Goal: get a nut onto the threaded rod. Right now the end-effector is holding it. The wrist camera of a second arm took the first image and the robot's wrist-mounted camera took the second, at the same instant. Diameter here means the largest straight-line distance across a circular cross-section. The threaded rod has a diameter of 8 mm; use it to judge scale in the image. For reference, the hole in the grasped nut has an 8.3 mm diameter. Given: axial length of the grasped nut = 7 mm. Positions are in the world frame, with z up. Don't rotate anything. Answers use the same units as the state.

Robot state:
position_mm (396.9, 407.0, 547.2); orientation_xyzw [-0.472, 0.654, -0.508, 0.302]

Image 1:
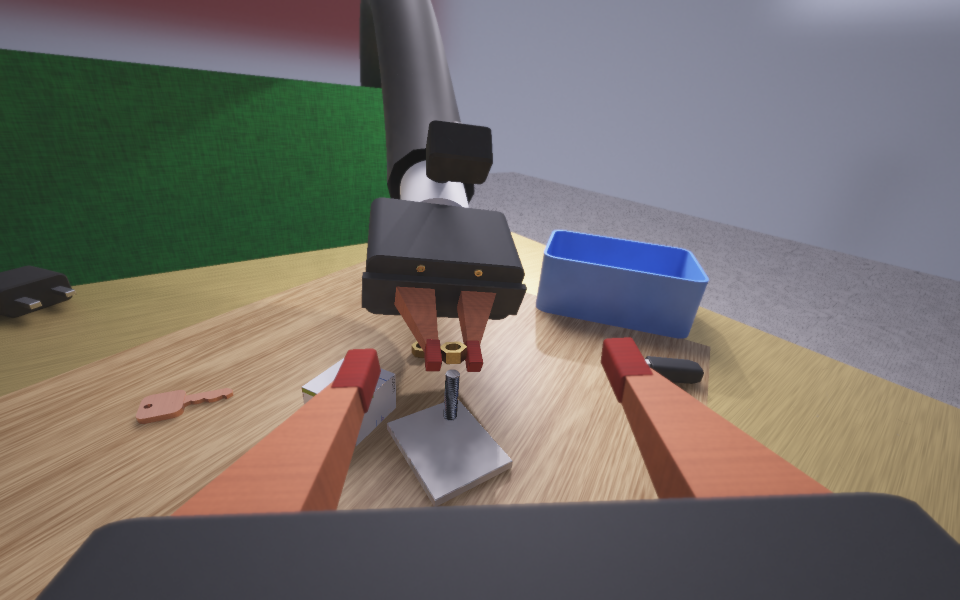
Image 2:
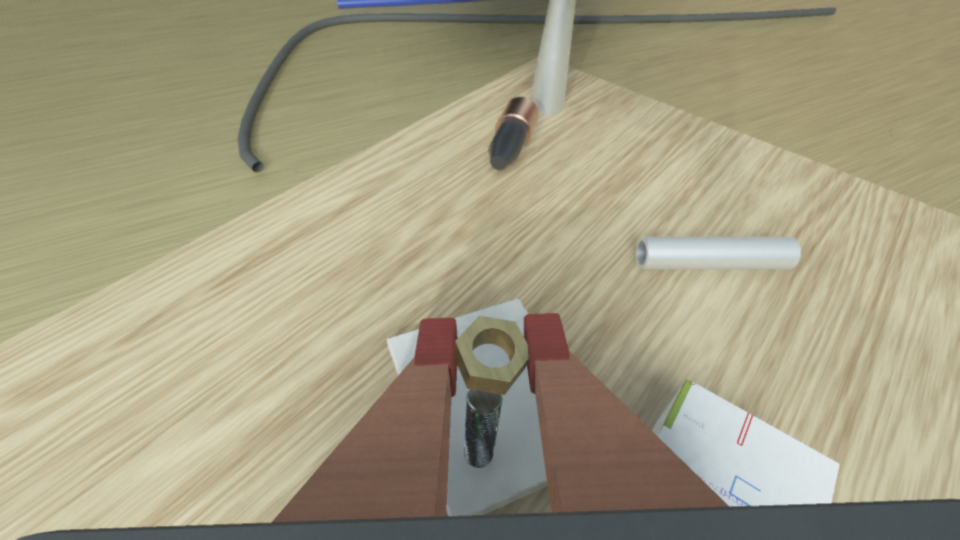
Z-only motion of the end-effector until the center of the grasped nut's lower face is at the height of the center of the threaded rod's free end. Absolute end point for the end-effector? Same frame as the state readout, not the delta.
(396.9, 407.0, 536.3)

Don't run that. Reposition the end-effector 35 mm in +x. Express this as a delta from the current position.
(35.0, 0.0, 0.0)
